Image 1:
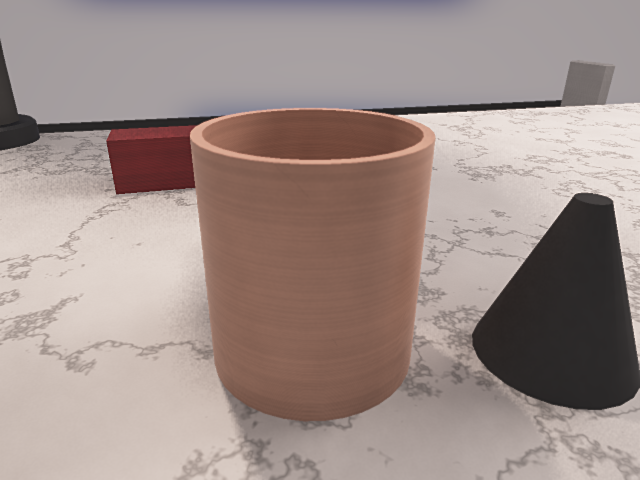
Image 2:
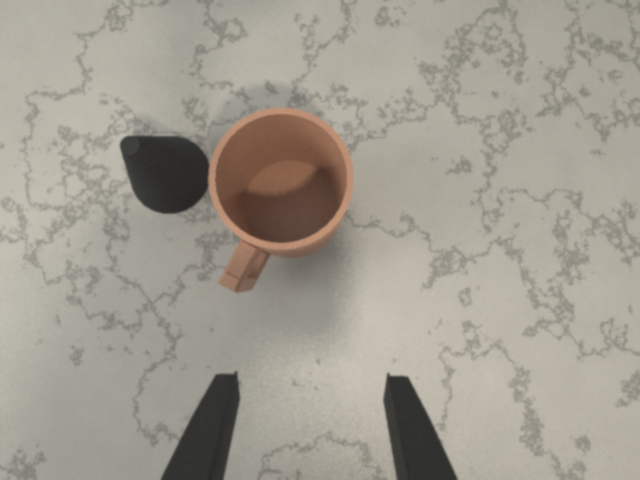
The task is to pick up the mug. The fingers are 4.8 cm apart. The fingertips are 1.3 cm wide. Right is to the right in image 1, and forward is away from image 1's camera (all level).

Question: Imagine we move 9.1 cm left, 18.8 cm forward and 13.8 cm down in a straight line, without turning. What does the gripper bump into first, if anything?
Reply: Nothing
